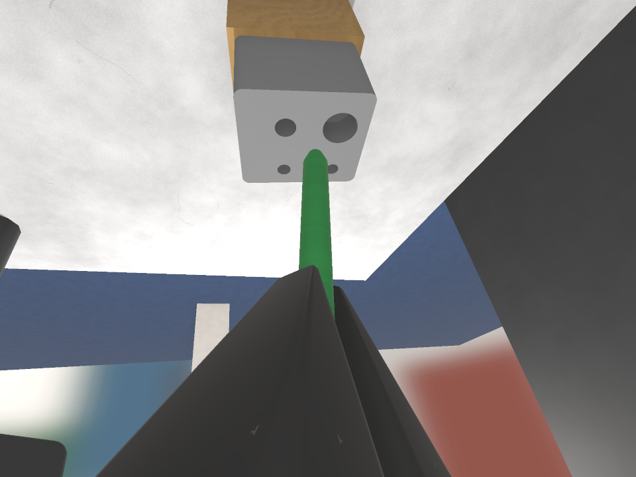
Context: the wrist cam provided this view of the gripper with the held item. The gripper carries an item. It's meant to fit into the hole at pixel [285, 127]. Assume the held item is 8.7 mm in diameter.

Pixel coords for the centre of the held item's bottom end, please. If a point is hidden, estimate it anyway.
[315, 155]
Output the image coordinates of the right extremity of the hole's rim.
[296, 126]
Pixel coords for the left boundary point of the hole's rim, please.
[274, 129]
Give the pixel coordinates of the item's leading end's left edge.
[308, 156]
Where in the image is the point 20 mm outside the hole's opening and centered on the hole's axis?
[289, 158]
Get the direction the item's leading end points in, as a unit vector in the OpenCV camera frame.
[-0.01, -0.75, 0.66]
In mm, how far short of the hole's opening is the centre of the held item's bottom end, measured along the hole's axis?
31 mm
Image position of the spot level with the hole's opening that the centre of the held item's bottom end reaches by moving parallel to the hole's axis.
[305, 104]
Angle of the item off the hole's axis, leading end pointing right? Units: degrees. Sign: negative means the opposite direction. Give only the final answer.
7
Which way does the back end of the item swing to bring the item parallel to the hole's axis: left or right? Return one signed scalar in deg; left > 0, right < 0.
-7
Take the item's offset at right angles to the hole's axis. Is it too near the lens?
Yes
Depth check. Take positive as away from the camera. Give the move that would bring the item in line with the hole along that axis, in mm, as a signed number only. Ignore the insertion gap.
+10
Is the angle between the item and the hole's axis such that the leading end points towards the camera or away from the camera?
away
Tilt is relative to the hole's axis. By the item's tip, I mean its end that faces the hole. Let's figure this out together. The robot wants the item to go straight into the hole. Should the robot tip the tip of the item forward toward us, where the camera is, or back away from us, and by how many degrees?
Forward toward us, 8 degrees.
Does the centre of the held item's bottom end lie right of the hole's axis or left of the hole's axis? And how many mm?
10 mm right
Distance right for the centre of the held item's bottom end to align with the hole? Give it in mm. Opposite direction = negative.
-10
